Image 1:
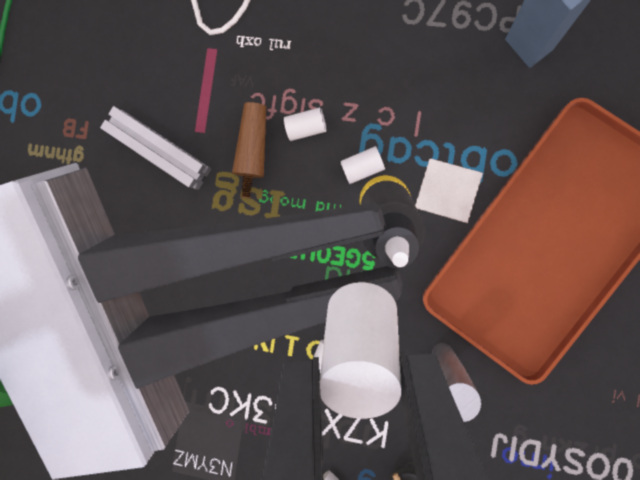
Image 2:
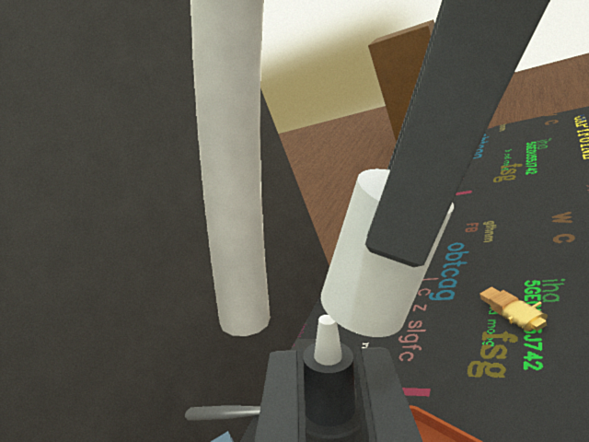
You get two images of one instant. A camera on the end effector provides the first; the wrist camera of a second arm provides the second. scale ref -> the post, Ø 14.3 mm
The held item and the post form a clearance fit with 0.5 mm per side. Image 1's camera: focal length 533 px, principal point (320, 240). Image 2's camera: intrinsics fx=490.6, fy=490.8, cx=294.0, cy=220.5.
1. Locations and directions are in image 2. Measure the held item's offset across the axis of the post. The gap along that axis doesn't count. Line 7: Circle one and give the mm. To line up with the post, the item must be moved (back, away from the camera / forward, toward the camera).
Back, away from the camera, 12.5 mm
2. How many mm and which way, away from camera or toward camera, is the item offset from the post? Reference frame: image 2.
12.5 mm toward the camera.
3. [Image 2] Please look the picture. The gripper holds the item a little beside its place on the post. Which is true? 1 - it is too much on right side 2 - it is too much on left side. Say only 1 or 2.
1
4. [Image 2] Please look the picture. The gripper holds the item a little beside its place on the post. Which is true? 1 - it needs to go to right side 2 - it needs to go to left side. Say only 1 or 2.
2
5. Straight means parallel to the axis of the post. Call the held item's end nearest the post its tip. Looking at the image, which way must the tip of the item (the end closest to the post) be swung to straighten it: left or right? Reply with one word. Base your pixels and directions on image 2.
right
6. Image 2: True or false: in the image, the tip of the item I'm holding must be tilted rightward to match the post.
True
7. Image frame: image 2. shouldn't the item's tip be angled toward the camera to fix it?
yes
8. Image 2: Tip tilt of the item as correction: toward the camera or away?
As correction, the tip should be tilted 5° toward the camera.
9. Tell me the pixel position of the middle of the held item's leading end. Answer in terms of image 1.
(362, 309)
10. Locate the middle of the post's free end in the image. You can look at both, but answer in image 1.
(400, 259)
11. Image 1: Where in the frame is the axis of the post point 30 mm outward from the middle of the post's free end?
(411, 301)
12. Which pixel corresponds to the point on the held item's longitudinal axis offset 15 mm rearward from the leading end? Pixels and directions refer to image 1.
(360, 349)
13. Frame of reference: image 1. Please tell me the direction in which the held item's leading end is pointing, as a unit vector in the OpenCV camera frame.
[0.09, -0.53, 0.84]
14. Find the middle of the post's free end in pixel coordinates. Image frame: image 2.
(327, 319)
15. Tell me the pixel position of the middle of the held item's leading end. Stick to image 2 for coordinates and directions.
(362, 307)
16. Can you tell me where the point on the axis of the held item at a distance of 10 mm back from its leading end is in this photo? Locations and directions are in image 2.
(376, 269)
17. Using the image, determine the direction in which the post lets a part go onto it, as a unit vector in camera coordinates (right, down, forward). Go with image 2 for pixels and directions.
[0.04, 0.92, 0.39]
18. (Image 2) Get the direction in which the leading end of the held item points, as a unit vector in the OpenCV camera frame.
[-0.22, 0.85, 0.48]
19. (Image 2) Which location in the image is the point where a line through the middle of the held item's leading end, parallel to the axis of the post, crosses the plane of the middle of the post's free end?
(361, 352)
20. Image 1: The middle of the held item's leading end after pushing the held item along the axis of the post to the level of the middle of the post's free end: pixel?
(361, 292)
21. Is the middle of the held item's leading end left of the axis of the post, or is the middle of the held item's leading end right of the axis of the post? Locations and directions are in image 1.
Left
